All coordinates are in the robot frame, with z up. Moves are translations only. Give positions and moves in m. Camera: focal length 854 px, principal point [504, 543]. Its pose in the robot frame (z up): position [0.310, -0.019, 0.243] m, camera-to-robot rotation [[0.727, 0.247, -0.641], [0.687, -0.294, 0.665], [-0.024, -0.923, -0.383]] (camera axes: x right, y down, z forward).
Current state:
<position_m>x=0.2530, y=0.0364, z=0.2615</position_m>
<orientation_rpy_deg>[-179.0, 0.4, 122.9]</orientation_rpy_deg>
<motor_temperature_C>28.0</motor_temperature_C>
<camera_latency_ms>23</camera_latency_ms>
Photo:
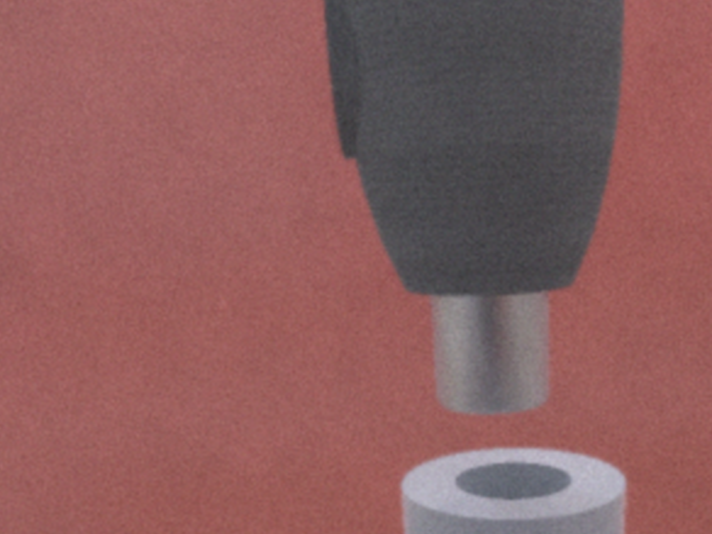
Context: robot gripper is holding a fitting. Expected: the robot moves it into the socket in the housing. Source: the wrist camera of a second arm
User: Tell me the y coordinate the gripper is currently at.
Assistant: 0.0364 m
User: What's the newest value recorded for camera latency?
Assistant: 23 ms
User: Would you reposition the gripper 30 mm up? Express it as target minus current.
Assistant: x=0.0000, y=0.0000, z=0.0300
